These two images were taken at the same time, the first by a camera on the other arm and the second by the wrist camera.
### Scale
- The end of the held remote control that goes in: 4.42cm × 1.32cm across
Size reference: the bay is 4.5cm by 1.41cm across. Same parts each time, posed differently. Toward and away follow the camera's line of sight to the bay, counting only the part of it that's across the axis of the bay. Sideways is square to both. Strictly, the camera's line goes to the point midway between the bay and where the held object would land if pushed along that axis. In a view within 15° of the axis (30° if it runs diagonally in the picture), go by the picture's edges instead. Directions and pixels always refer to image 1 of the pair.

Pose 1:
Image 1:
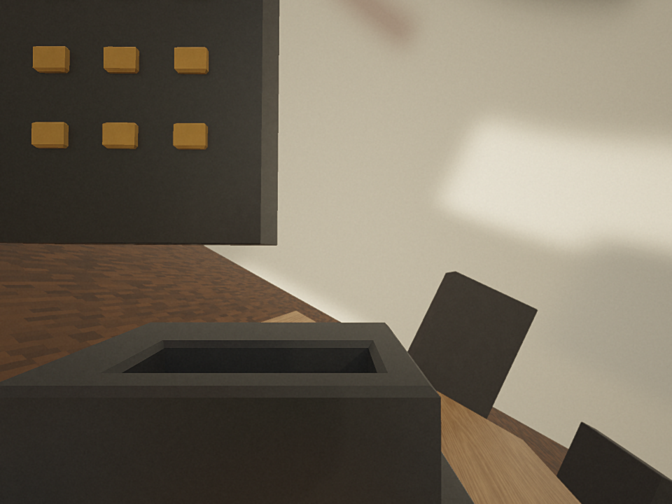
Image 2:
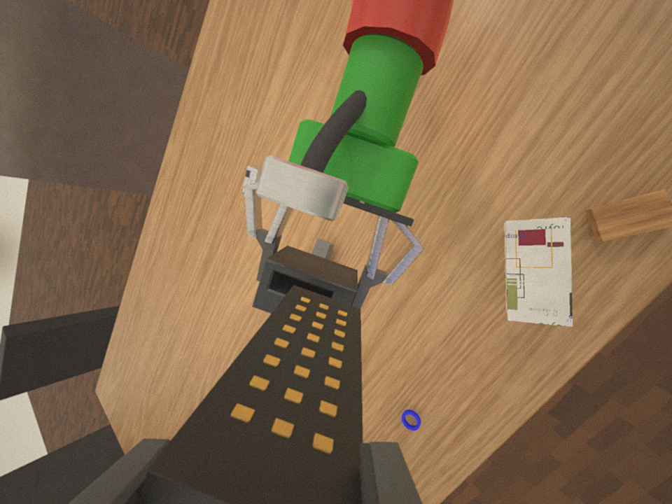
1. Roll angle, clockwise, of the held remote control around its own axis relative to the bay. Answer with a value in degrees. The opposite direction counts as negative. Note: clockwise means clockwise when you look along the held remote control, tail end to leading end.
0
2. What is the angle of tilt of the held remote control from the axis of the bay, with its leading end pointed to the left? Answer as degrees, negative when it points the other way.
0
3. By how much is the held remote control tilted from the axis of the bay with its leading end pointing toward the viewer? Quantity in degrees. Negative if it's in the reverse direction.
0
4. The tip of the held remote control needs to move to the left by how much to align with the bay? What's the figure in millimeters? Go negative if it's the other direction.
-19
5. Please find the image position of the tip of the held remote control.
[148, 244]
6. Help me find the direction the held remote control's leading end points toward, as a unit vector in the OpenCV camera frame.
[-0.01, 1.00, -0.01]

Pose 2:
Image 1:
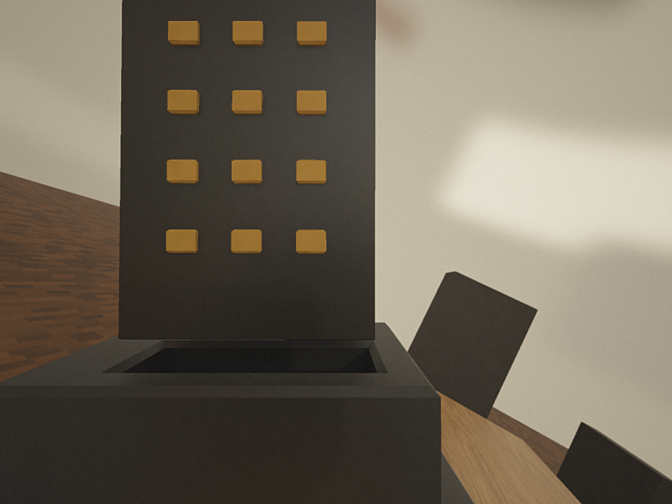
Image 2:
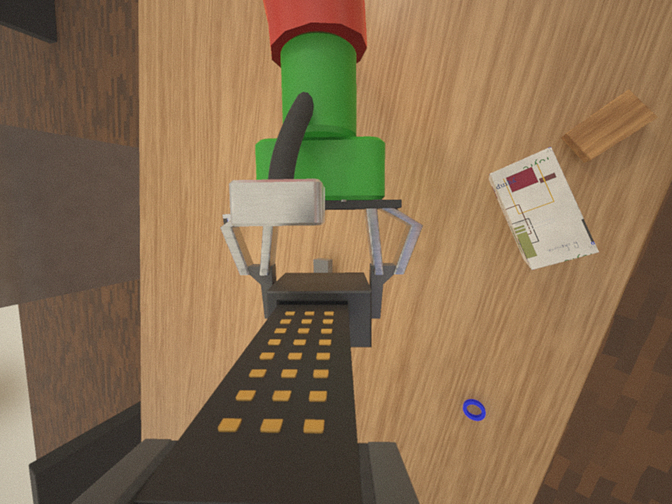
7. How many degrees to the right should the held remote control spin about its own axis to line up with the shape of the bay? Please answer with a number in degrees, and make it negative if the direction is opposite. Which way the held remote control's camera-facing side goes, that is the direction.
0
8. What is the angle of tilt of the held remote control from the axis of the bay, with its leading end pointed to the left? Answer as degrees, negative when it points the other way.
0
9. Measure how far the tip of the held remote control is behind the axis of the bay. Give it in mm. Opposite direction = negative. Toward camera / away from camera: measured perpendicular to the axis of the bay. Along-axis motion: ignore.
0
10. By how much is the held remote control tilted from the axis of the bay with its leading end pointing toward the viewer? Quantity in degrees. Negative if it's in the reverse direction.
0
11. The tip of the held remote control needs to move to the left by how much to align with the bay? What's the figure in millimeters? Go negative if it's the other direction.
0
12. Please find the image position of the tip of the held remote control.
[257, 329]
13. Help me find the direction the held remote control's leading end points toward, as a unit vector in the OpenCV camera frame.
[0.00, 1.00, -0.01]

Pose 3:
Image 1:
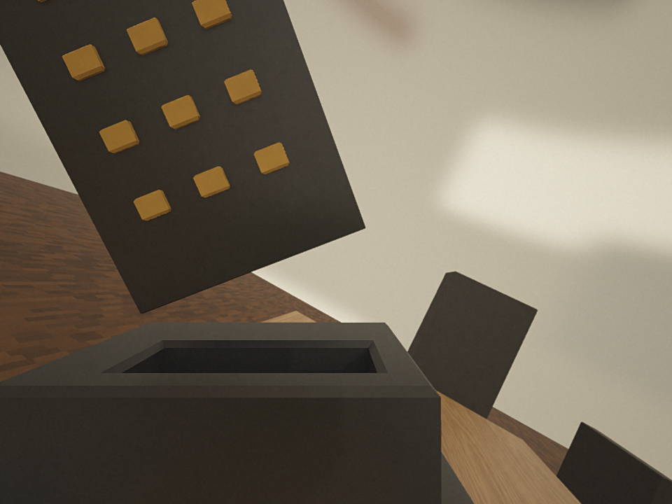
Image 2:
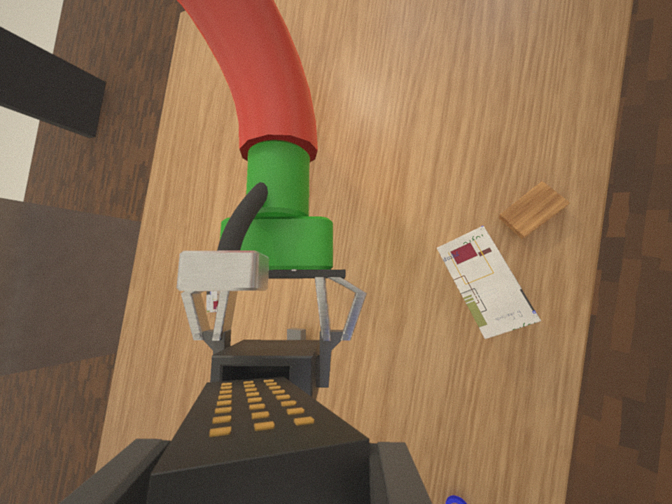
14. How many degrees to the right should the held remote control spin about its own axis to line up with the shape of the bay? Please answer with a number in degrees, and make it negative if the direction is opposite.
0
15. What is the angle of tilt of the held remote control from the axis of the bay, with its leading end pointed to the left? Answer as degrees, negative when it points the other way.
-23
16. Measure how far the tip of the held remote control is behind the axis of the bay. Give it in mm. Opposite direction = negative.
2
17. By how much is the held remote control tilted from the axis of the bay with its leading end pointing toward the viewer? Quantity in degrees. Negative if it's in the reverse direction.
-4
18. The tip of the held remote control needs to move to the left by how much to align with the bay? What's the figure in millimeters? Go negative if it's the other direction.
1
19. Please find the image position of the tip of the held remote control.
[260, 264]
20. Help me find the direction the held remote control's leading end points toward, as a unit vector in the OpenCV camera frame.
[0.36, 0.92, 0.15]

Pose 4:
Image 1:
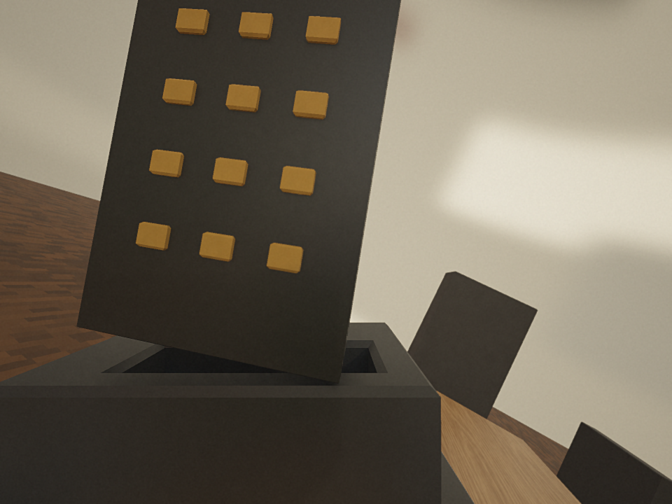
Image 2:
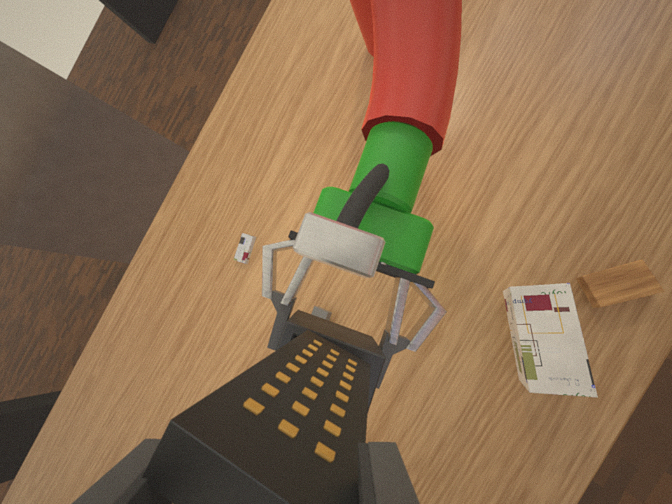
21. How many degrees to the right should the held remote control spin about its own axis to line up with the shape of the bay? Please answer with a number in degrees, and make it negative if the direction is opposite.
6
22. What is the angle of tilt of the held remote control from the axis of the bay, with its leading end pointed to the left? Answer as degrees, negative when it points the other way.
9
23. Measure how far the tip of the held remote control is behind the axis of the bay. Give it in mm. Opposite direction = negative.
-2
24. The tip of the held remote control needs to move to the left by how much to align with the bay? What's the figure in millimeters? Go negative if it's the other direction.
-6
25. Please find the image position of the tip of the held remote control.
[221, 341]
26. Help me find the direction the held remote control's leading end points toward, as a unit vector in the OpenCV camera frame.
[-0.16, 0.99, -0.03]
